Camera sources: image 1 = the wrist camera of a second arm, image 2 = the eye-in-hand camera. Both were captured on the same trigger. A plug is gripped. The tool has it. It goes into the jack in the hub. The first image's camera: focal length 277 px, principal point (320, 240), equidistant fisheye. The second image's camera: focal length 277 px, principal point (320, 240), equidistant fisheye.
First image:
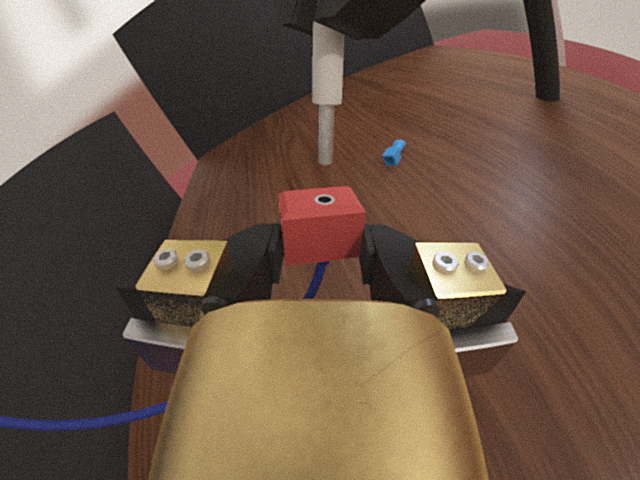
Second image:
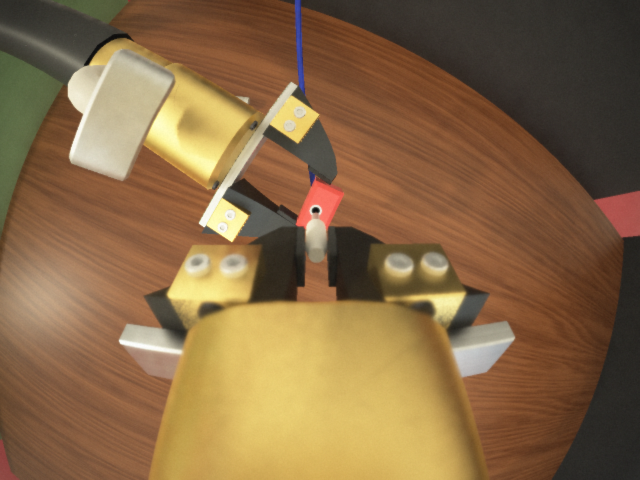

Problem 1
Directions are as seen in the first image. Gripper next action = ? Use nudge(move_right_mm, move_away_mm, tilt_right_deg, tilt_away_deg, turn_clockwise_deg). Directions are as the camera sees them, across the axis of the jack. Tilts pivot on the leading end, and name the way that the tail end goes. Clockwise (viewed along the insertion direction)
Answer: nudge(0.0, 0.0, 0, 0, 0)
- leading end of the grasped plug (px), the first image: (325, 163)
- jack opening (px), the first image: (324, 199)
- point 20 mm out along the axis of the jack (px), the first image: (325, 137)
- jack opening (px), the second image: (315, 210)
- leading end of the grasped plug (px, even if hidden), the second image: (315, 216)
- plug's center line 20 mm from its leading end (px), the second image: (316, 229)
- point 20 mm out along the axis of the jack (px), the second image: (315, 221)
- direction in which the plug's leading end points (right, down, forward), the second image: [-0.02, -0.34, 0.94]
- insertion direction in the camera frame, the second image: [-0.02, -0.33, 0.94]
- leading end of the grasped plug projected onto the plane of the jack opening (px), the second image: (315, 210)
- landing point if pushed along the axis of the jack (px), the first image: (324, 199)
